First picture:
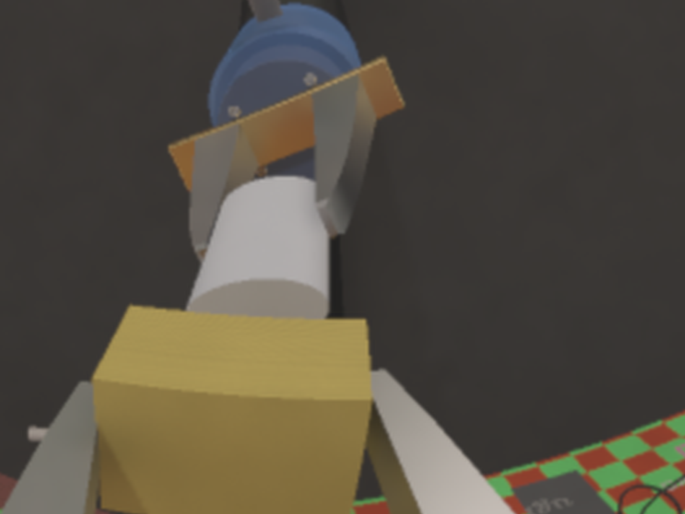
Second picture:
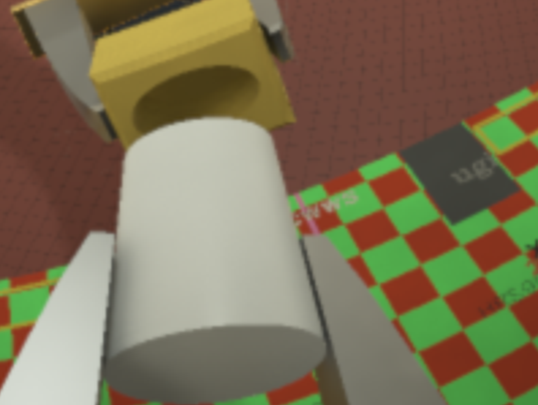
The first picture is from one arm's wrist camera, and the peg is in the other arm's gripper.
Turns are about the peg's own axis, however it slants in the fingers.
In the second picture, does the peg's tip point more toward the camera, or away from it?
away
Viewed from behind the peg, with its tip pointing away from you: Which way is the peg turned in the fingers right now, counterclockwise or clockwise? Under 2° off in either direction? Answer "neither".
counterclockwise
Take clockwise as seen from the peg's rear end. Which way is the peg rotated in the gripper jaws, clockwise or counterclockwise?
counterclockwise
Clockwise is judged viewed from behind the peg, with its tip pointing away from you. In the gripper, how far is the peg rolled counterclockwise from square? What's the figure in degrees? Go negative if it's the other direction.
13
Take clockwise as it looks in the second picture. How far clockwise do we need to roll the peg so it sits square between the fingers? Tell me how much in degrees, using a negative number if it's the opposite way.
13
